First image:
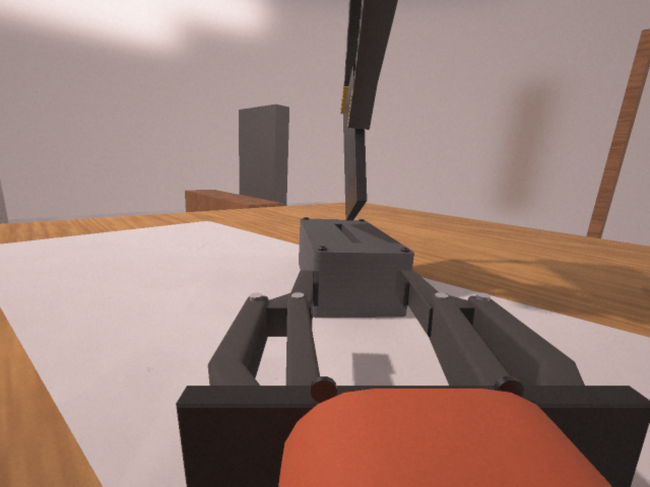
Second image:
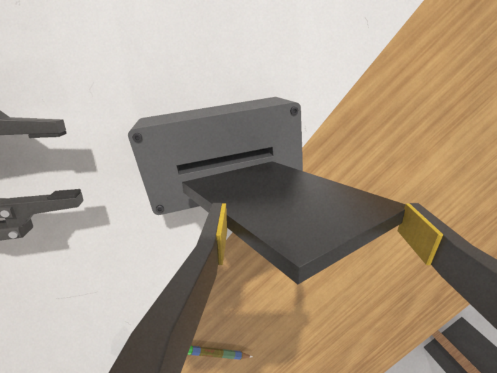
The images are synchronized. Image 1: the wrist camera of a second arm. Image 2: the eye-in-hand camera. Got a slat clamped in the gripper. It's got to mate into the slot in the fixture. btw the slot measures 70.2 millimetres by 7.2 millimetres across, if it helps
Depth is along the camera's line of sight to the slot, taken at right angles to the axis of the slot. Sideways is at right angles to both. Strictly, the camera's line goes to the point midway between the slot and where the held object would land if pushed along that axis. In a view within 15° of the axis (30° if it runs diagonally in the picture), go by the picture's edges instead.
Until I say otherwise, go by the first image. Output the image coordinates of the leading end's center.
(354, 212)
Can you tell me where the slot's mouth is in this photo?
(346, 232)
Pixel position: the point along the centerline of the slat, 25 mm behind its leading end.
(354, 181)
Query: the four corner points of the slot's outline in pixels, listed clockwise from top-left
(334, 223), (342, 223), (362, 243), (352, 242)
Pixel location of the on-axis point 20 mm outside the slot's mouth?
(348, 206)
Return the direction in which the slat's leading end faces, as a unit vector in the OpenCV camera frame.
[0.02, 0.99, -0.11]
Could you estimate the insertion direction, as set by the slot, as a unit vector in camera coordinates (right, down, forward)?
[-0.06, 0.97, 0.25]
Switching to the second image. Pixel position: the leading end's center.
(231, 175)
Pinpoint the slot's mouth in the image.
(226, 160)
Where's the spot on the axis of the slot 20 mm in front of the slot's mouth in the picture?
(231, 170)
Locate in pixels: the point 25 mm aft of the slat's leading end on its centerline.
(253, 185)
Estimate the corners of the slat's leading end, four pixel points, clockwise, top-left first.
(181, 181), (272, 161), (272, 170), (183, 192)
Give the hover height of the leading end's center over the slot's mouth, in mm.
15.7 mm
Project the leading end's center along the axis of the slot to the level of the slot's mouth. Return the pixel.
(228, 167)
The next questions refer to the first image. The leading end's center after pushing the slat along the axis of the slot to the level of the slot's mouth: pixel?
(353, 232)
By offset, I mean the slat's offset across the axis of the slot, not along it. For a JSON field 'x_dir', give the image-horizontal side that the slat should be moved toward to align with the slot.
left
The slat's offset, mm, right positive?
5.2 mm
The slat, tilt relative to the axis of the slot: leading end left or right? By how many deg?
right, 6°
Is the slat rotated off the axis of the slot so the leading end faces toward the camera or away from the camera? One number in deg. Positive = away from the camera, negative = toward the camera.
-20
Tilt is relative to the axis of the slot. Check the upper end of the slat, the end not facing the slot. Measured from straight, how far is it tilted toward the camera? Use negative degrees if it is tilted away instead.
-20°
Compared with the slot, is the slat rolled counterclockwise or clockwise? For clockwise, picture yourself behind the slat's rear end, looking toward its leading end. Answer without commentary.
clockwise
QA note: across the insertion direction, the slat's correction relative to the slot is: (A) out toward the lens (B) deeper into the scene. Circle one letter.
A
